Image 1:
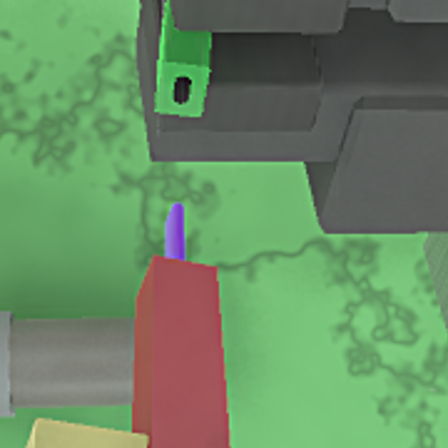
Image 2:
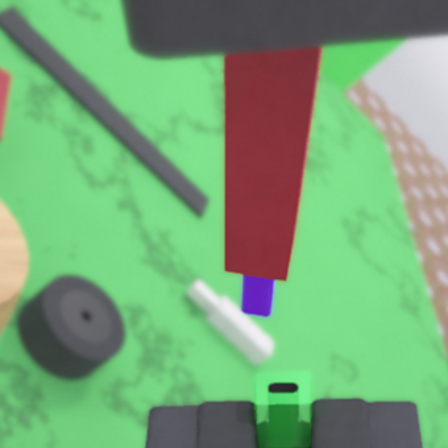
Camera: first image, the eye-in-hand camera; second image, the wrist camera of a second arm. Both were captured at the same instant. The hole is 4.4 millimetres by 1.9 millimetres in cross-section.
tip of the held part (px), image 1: (174, 214)
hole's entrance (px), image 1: (181, 90)
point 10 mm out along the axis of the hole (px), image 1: (178, 154)
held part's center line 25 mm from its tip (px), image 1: (178, 400)
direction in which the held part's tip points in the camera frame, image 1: [-0.02, -0.74, 0.67]
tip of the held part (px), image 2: (256, 311)
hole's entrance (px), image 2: (283, 387)
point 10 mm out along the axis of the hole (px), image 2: (282, 340)
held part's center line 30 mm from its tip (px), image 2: (272, 103)
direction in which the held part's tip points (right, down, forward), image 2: [-0.09, 0.69, 0.72]
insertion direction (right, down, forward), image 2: [0.00, 0.73, 0.69]
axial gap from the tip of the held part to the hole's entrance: 15.9 mm
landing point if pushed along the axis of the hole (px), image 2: (260, 389)
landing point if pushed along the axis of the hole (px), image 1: (180, 110)

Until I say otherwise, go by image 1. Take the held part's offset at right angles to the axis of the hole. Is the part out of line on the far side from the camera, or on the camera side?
On the far side from the camera, 3.1 mm.

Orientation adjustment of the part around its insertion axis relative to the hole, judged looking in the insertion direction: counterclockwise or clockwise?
counterclockwise

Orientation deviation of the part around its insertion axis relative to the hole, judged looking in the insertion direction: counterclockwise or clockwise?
clockwise

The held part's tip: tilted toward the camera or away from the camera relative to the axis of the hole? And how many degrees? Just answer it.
away, 5°

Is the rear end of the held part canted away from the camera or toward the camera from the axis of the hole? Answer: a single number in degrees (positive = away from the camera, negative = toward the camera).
-5

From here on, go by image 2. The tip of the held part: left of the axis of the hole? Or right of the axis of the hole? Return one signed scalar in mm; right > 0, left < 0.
-3.1
